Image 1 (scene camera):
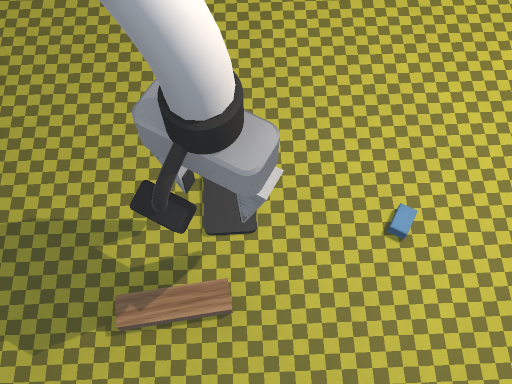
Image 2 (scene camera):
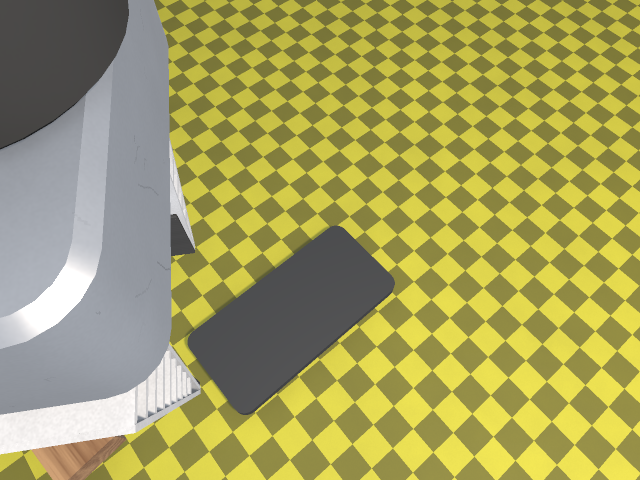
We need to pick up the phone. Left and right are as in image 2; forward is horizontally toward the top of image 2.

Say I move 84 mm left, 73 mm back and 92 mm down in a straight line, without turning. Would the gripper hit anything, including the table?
Yes.
